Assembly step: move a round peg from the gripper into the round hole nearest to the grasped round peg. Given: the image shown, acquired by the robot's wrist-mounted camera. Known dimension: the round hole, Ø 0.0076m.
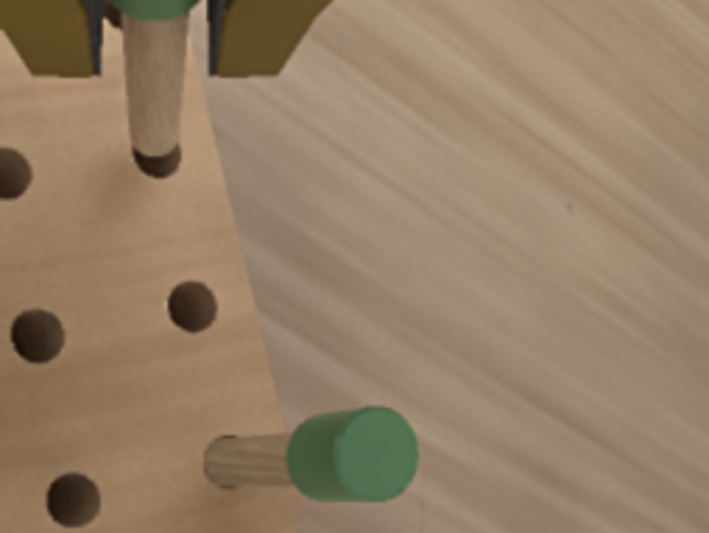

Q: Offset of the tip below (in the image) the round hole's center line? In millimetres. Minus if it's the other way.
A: -0.1
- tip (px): (154, 132)
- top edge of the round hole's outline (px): (157, 128)
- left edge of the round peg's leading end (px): (129, 132)
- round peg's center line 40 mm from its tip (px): (155, 20)
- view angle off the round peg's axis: 17°
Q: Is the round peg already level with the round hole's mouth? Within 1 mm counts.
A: no
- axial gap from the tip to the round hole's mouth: 9.1 mm
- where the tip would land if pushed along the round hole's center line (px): (133, 149)
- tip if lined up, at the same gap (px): (179, 135)
